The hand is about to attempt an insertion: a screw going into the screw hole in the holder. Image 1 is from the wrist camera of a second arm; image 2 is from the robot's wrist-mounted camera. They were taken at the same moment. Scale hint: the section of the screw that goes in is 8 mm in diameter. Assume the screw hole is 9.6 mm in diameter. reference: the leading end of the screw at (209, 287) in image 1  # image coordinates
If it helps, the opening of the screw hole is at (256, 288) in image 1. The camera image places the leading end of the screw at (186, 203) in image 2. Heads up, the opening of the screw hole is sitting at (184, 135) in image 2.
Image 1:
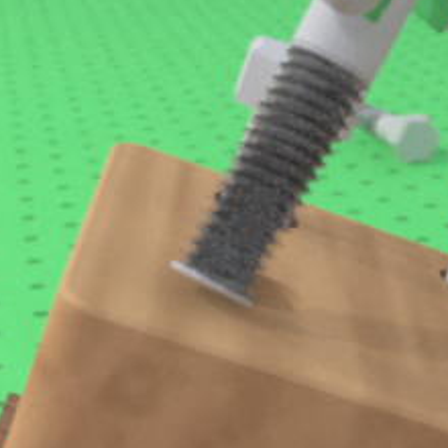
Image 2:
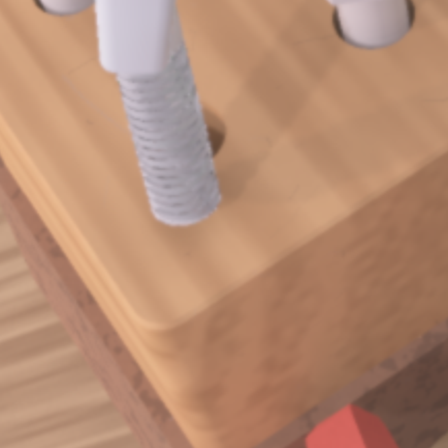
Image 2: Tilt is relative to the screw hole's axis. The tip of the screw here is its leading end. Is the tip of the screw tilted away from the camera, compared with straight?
No
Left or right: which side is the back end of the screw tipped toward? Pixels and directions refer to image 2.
Right
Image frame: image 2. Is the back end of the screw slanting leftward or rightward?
It slants rightward.
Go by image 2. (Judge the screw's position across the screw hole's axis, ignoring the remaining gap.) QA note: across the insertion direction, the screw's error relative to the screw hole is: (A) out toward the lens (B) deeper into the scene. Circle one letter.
A
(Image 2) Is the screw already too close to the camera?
Yes
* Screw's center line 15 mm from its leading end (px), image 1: (293, 132)
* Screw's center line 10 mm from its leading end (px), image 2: (168, 131)
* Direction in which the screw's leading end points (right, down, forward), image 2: [0.22, 0.82, 0.52]
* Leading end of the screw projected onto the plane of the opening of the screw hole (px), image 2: (188, 209)
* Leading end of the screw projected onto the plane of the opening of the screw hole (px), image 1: (205, 300)
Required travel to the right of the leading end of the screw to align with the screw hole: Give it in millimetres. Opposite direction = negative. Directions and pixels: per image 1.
3.8
